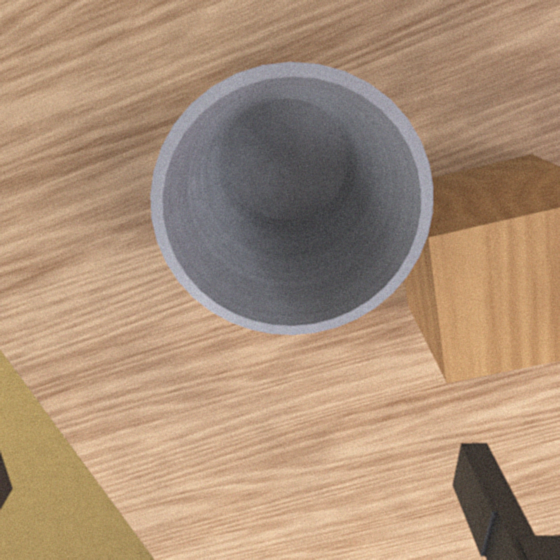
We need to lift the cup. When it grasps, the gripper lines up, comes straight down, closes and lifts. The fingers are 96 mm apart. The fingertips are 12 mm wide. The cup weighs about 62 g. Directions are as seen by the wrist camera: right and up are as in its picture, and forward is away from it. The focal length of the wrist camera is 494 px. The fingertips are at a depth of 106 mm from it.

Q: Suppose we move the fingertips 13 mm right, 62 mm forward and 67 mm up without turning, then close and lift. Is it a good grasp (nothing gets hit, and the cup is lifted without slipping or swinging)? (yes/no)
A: yes
